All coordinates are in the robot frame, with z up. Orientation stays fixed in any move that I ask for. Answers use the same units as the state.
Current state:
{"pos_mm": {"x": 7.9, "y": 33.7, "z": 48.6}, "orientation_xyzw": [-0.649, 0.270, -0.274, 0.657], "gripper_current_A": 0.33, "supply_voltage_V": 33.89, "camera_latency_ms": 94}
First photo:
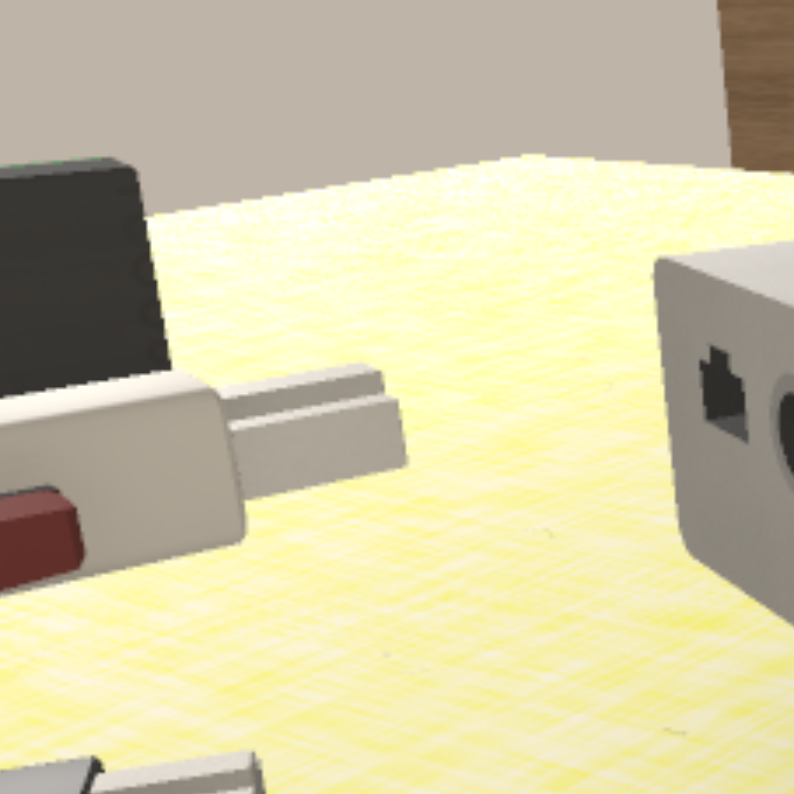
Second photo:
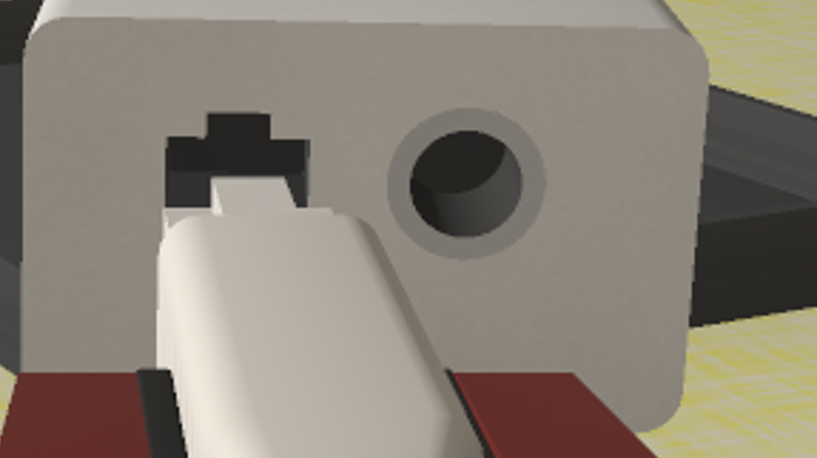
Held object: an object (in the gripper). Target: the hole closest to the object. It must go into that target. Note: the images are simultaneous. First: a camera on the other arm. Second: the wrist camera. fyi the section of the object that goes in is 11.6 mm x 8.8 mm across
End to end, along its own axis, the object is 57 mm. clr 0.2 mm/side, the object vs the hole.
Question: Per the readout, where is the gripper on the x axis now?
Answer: 7.9
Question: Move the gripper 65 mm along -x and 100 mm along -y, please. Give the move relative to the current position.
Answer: {"x": -65.0, "y": -100.0, "z": 0.0}
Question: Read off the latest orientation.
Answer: [-0.649, 0.270, -0.274, 0.657]
